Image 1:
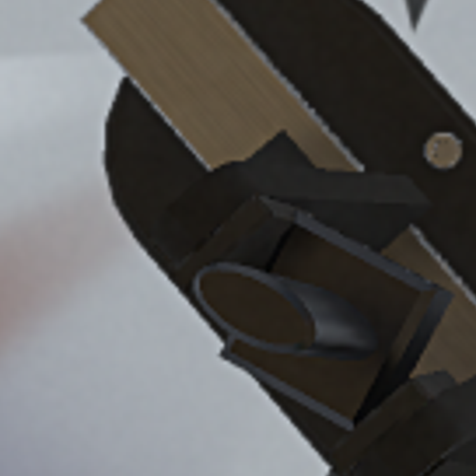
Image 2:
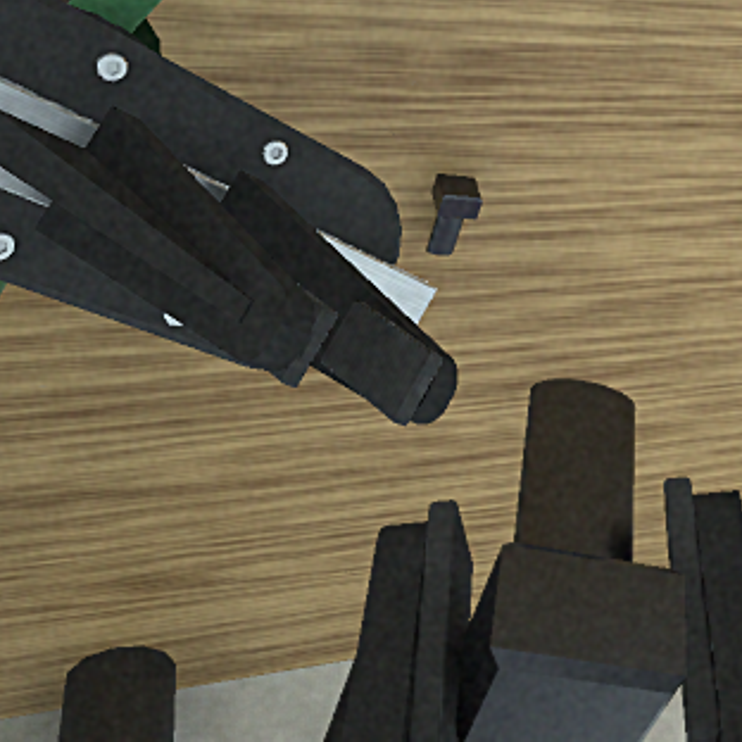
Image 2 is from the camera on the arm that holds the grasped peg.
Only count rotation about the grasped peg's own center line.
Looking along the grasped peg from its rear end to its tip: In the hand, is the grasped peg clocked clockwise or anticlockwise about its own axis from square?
Clockwise

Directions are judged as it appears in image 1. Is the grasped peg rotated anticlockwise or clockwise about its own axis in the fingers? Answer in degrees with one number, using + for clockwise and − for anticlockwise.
-20

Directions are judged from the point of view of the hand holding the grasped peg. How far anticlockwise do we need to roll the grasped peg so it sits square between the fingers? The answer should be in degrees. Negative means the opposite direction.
+20
